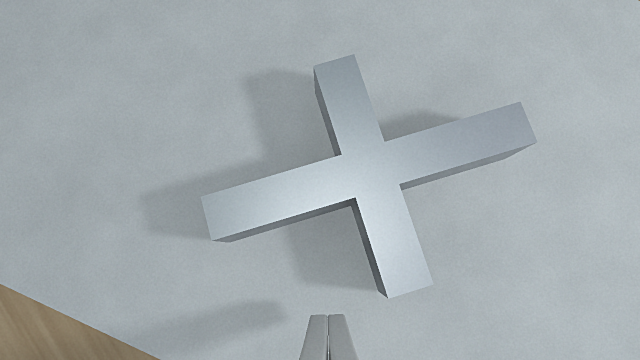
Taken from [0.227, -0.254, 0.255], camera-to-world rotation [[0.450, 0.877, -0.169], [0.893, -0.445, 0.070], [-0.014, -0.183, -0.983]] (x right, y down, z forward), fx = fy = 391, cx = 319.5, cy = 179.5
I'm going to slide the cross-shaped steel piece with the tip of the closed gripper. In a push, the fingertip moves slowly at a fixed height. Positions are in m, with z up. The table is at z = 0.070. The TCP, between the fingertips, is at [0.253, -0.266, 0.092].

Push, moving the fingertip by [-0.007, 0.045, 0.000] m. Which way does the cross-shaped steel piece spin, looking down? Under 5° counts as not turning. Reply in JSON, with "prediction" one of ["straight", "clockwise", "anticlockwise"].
{"prediction": "anticlockwise"}
